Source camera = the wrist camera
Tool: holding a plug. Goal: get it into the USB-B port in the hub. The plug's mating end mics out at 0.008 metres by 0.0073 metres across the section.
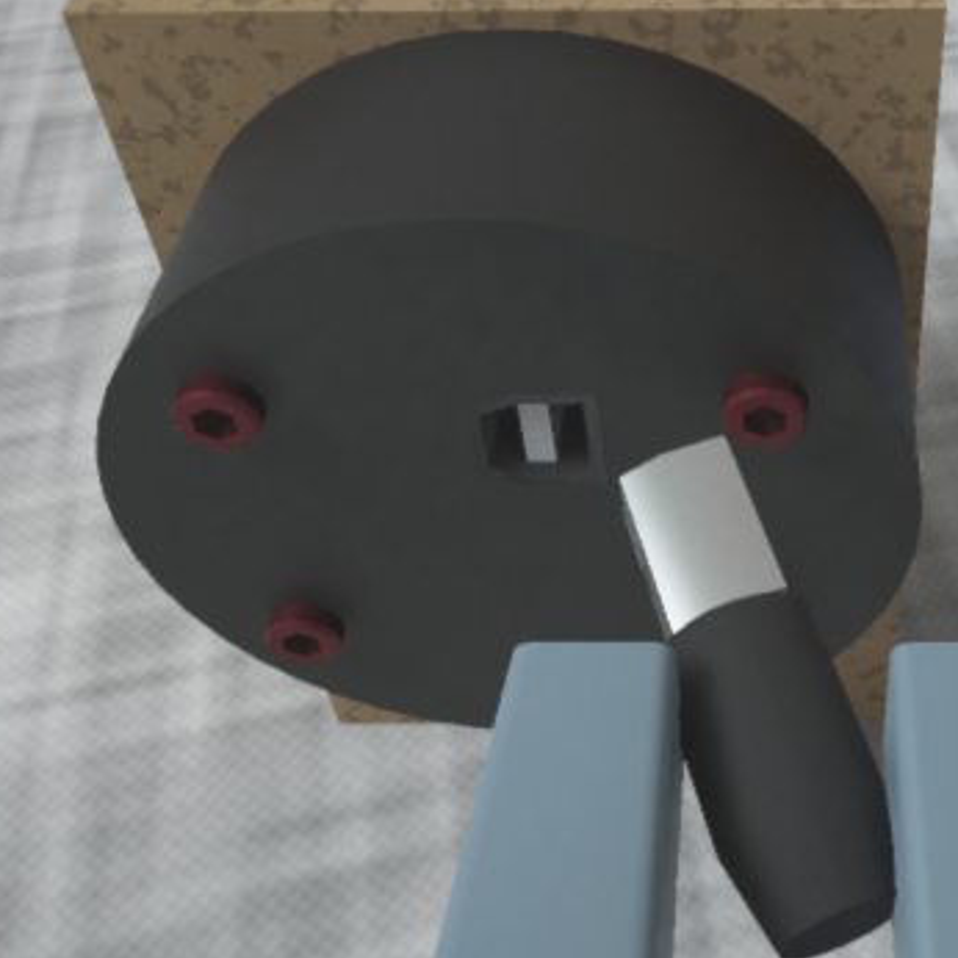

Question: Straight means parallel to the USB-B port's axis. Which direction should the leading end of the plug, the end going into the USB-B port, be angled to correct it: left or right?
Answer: right

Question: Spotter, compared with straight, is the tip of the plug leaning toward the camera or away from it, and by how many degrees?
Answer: Toward the camera, 5°

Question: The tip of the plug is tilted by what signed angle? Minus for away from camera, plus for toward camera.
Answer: +5°

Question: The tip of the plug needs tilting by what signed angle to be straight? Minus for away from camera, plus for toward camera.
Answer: -5°

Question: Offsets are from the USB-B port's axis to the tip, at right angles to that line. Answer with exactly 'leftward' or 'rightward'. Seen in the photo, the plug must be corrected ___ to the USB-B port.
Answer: leftward

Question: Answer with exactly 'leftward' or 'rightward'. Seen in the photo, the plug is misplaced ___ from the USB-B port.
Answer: rightward

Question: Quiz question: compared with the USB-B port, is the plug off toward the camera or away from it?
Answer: Toward it

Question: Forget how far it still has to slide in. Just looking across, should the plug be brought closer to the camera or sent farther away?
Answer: farther away

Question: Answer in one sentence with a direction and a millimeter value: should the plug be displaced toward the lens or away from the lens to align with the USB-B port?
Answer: It should be displaced 7 mm away from the lens.
